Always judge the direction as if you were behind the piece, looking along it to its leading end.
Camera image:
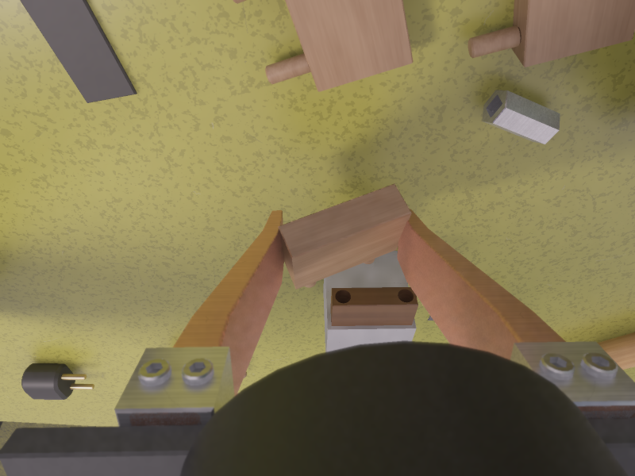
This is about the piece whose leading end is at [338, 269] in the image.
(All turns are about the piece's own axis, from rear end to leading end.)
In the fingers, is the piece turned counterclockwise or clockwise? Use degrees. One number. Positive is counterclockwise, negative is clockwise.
22
